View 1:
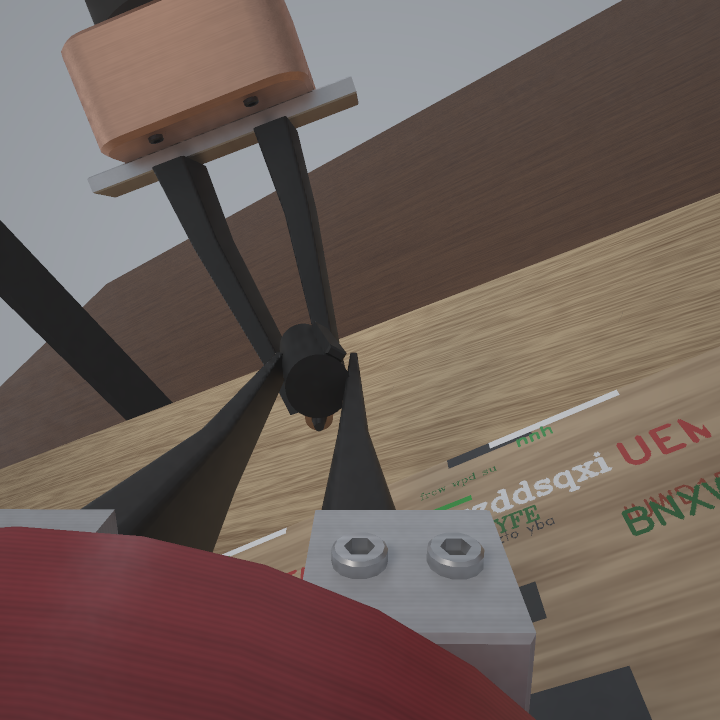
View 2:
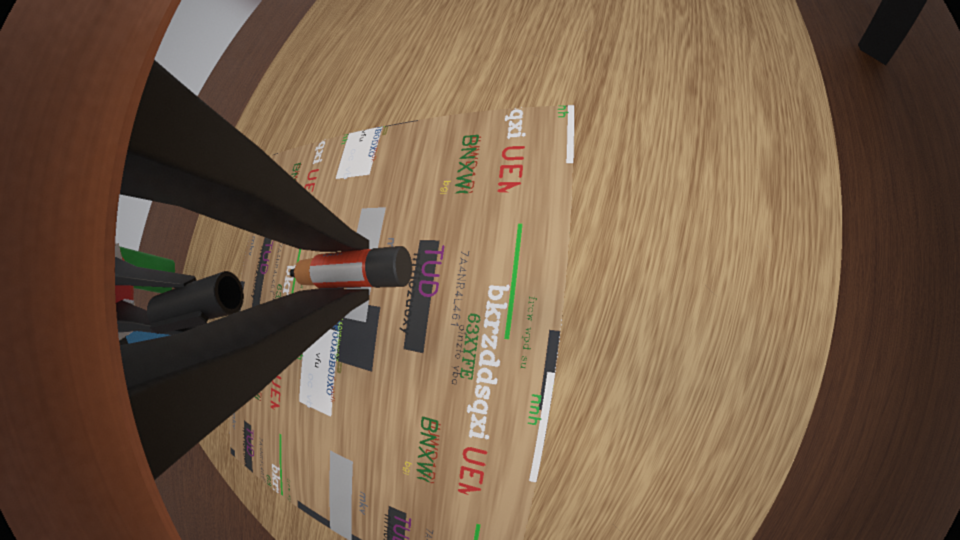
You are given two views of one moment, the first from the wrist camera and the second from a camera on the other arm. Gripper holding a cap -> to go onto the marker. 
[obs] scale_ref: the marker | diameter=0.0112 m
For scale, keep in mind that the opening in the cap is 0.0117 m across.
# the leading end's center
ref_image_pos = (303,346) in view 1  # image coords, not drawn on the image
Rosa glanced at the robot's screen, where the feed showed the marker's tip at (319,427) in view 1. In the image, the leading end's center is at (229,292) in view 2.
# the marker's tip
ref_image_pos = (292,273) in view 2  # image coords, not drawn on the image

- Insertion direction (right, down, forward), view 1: [-0.08, -0.38, 0.92]
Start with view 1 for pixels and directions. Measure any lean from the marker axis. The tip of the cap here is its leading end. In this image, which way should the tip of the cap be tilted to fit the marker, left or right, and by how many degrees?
Right, 5 degrees
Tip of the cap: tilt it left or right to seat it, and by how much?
Right by 5°
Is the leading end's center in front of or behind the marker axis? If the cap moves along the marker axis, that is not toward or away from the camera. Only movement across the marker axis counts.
In front
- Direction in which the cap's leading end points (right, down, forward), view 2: [0.98, -0.20, -0.08]
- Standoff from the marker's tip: 2.3 mm
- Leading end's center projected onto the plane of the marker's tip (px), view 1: (303,344)
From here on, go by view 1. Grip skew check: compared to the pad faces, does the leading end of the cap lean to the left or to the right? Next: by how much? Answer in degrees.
Left, 11°
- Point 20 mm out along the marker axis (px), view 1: (319,458)
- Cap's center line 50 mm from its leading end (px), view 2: (163,311)
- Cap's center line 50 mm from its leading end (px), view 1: (317,383)
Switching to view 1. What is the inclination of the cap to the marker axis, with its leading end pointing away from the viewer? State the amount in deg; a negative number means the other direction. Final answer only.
11
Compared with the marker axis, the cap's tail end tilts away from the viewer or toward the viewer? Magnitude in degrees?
Toward, 11°
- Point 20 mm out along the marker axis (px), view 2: (262,275)
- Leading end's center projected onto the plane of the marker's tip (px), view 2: (233,292)
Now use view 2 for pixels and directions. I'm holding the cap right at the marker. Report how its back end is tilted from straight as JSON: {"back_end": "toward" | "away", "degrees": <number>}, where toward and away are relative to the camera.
{"back_end": "toward", "degrees": 9}
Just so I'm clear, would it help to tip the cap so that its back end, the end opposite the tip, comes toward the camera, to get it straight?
No
